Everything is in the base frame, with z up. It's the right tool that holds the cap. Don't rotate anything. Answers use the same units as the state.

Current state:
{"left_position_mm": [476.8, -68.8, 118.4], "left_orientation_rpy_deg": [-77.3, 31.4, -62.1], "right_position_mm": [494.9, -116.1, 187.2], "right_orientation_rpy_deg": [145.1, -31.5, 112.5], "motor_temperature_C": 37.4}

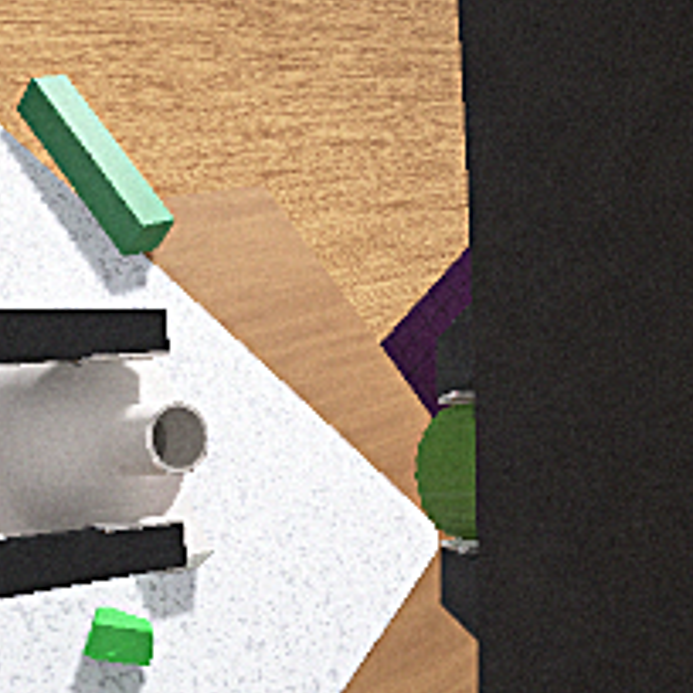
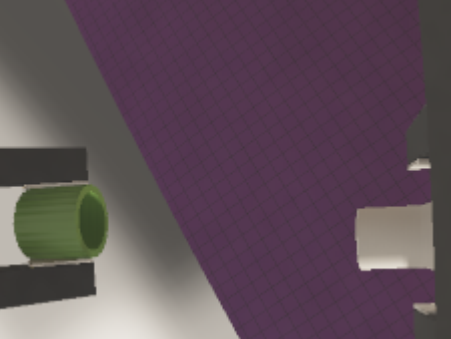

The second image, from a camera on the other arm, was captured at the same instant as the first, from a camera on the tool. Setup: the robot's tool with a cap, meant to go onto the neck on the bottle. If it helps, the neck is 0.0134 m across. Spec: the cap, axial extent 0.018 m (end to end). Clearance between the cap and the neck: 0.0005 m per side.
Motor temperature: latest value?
37.4 C
